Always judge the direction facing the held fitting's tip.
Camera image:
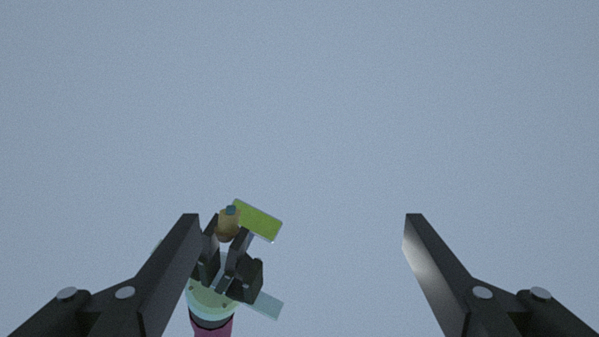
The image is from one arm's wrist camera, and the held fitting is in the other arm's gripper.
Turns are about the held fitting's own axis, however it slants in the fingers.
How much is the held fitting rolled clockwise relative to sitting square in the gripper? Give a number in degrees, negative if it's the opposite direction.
-31
